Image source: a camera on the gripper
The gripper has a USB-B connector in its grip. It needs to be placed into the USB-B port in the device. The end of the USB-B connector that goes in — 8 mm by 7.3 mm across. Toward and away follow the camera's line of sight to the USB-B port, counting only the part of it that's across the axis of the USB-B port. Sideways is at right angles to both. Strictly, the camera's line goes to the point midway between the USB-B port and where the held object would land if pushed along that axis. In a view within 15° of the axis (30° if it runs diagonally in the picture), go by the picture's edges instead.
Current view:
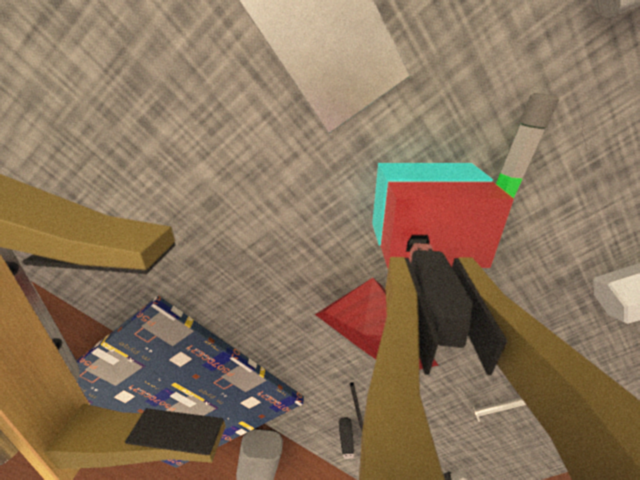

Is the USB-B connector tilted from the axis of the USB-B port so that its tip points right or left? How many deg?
1.7° right
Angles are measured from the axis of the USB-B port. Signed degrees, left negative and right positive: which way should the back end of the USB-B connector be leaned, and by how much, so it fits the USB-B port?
+1.7°
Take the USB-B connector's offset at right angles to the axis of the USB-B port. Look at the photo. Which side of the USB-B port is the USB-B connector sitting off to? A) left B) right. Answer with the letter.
A
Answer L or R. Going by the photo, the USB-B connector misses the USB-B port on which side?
L
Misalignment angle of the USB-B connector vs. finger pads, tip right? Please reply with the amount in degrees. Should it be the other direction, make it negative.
+8.5
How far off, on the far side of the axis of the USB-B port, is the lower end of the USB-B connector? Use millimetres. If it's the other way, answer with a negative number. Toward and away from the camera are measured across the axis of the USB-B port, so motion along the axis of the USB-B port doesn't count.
-0.6
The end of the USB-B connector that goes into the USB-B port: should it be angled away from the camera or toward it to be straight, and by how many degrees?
Toward the camera, 16.4°
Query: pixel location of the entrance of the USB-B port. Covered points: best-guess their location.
(418, 243)
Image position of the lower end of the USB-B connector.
(421, 253)
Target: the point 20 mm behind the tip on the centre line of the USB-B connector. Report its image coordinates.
(430, 276)
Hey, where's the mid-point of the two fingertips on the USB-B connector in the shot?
(427, 273)
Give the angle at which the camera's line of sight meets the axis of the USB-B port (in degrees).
36.6
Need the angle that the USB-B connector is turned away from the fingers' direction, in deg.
16.9
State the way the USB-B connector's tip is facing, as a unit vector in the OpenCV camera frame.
[0.15, -0.29, 0.94]
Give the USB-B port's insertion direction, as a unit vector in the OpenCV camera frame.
[-0.01, -0.51, 0.86]
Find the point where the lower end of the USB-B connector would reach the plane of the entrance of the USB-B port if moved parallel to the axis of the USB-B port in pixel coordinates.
(416, 242)
